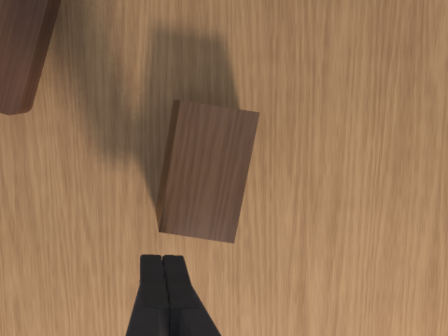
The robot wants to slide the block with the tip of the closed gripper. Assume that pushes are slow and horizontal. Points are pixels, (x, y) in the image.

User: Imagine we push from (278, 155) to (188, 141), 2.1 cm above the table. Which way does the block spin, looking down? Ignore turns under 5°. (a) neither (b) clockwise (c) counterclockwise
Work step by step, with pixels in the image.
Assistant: In the image, it goes mostly left.
The center of mass is at (201, 166).
The push's line passes above the center of mass.
Pushing left, above the center of mass, turns it counterclockwise.
Answer: c
